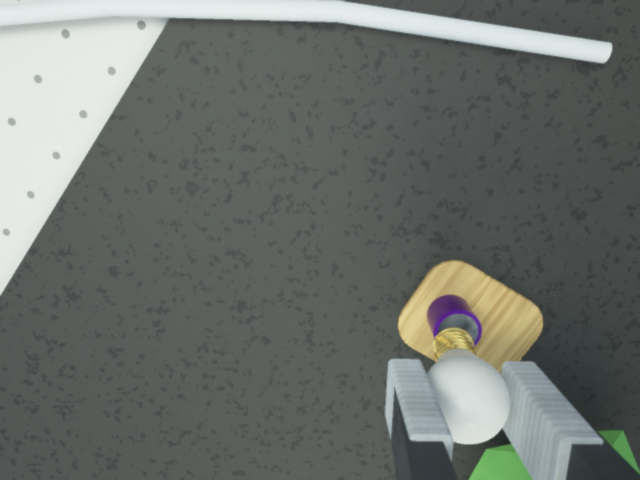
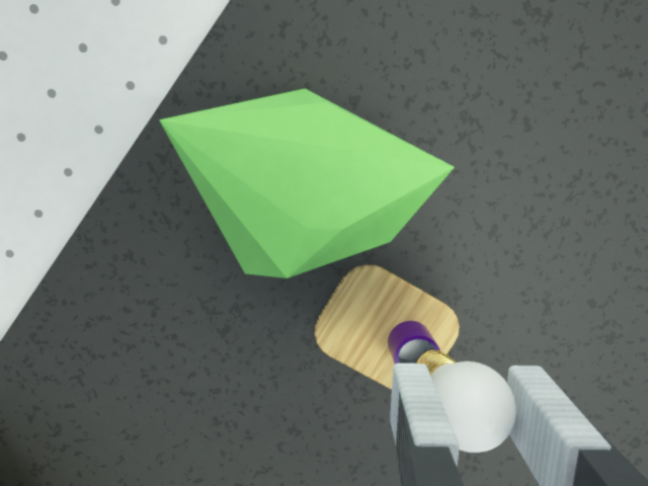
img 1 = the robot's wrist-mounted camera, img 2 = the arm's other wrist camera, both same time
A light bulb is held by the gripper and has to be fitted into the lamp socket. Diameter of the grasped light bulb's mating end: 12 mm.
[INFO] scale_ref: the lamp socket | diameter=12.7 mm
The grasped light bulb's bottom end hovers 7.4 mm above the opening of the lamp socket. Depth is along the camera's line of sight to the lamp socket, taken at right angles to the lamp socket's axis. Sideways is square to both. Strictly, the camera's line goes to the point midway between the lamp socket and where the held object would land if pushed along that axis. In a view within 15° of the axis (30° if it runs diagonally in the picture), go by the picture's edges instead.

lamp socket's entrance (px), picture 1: (457, 332)
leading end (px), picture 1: (453, 343)
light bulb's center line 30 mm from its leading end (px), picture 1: (466, 409)
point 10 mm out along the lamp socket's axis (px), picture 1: (465, 347)
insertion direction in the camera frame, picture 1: [0.04, -0.27, 0.96]
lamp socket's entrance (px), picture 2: (417, 358)
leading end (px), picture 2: (433, 368)
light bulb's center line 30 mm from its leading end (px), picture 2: (477, 413)
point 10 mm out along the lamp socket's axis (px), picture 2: (425, 372)
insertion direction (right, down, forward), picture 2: [-0.04, -0.21, 0.98]
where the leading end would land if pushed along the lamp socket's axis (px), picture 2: (427, 357)
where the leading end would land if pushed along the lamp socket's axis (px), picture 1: (448, 332)

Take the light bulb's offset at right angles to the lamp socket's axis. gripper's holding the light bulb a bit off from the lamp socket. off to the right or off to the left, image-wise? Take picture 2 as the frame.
to the right

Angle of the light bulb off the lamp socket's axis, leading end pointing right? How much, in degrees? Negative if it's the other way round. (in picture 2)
-7.8

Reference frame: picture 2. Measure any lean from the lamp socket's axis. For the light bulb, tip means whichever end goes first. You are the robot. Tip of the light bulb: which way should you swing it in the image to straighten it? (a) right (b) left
a

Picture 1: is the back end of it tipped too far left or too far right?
left

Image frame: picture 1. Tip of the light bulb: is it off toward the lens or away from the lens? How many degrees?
Toward the lens, 1.5°
